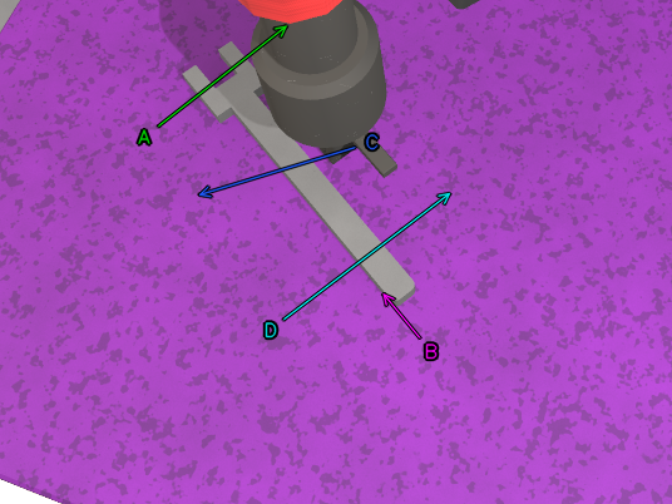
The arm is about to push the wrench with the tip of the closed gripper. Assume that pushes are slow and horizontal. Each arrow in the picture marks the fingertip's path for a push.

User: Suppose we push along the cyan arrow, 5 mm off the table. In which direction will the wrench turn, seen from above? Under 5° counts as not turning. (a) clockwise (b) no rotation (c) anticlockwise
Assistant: c
